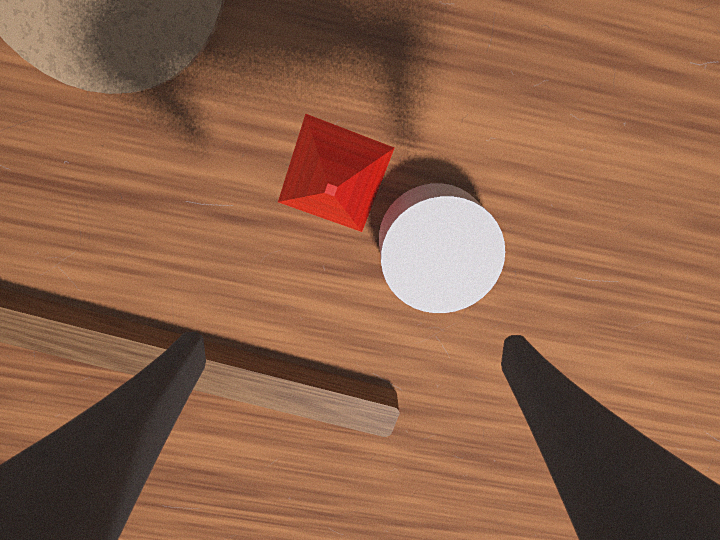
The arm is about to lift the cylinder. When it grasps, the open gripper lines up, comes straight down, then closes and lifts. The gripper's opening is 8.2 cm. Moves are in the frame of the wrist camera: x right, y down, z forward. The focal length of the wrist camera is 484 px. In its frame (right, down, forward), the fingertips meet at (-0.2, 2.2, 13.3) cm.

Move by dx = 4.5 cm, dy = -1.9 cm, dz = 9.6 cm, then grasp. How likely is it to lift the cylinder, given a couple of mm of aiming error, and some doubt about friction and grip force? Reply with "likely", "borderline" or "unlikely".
borderline
